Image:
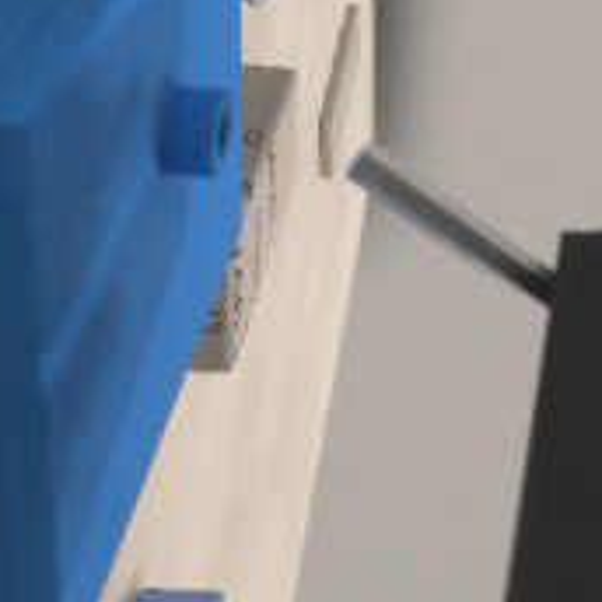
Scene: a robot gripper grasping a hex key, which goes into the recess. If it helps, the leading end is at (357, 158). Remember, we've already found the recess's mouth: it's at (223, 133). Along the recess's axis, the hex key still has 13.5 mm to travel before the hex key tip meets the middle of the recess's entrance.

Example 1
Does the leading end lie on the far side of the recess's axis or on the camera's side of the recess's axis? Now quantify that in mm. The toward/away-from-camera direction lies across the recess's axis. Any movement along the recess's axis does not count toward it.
camera's side, 0.7 mm
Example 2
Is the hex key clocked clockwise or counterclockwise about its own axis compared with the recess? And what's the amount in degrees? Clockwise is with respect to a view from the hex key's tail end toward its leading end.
Unclear from this view: somewhere between 26.0° clockwise and 11.0° counterclockwise. A closer look or another angle would help.
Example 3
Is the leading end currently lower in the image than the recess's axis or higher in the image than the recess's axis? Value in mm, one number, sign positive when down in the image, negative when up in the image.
1.5
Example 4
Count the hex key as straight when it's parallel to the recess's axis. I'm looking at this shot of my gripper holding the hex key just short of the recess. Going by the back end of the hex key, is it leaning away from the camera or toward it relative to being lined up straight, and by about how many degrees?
Away from the camera, 18.6°
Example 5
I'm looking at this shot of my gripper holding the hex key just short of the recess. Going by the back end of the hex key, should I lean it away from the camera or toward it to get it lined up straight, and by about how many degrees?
Toward the camera, 18.6°
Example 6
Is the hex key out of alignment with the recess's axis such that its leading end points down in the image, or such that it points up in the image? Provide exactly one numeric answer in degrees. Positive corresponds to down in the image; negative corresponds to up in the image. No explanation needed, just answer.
-30.1
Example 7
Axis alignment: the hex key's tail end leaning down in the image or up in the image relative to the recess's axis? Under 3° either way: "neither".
down
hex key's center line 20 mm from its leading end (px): (511, 267)
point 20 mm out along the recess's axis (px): (424, 147)
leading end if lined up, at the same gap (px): (360, 142)
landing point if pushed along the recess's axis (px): (219, 148)
